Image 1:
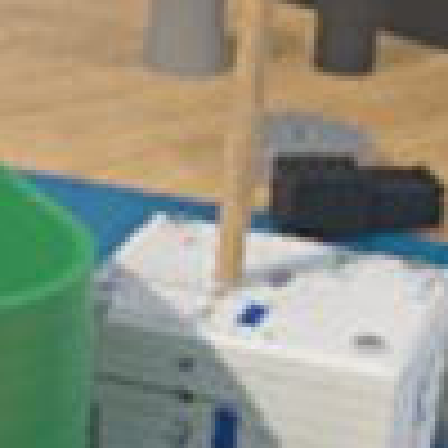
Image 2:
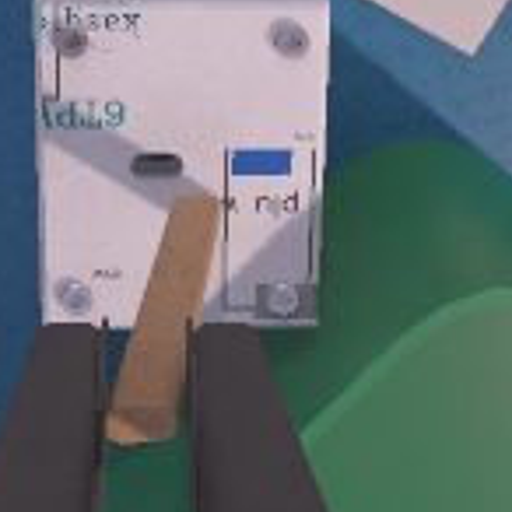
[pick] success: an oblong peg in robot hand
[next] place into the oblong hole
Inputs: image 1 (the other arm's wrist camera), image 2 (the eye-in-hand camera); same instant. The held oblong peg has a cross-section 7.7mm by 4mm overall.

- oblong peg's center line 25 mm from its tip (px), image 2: (180, 271)
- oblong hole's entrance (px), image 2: (156, 167)
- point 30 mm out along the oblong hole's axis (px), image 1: (297, 85)
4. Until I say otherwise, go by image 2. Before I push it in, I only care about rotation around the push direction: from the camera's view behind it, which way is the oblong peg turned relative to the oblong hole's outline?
Counterclockwise
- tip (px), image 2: (197, 207)
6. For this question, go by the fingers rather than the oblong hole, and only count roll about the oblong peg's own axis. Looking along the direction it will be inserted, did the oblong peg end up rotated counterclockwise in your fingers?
Yes
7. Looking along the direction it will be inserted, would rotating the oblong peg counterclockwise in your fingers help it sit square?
No
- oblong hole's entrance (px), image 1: (277, 278)
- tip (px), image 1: (227, 280)
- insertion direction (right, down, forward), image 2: [0.00, -0.31, 0.95]
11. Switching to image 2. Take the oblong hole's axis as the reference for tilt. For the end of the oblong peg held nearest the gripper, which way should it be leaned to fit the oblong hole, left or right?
right
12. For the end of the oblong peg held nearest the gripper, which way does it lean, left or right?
left
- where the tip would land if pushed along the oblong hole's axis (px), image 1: (227, 284)
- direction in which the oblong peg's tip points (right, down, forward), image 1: [-0.11, 0.92, 0.37]
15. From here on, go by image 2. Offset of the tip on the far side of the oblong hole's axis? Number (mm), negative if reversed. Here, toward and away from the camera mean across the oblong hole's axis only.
7
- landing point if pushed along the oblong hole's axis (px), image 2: (196, 206)
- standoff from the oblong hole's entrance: 1 mm
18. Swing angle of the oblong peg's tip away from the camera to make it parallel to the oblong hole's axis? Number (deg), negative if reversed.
0
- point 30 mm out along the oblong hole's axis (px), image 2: (158, 238)
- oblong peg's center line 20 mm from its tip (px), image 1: (242, 148)
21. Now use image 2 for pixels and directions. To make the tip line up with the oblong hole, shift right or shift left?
left
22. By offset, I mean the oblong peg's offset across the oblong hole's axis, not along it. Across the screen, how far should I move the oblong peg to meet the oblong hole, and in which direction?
6 mm to the left
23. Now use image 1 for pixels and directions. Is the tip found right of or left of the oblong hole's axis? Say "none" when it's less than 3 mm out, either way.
left
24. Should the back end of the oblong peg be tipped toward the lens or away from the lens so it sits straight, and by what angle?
Toward the lens, 7°
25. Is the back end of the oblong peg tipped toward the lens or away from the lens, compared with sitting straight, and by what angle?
Away from the lens, 7°
